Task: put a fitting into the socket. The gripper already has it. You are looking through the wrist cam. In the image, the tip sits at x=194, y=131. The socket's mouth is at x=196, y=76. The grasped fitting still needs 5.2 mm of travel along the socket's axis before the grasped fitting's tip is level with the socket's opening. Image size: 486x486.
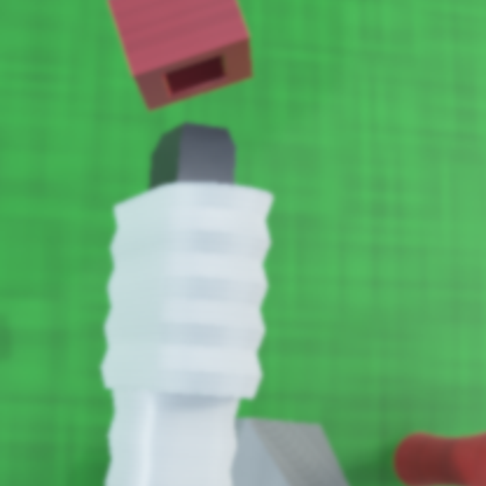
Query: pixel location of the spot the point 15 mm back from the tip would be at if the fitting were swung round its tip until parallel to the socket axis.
x=256, y=320
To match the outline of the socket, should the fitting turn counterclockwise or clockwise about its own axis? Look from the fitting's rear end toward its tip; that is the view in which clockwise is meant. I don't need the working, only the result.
counterclockwise
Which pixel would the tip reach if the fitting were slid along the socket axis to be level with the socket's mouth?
x=173, y=67
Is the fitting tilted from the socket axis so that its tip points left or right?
right
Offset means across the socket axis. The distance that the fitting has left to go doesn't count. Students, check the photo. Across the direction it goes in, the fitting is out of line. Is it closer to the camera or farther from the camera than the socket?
Closer
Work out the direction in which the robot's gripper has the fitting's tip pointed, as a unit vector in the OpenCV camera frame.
[0.07, -0.99, 0.13]
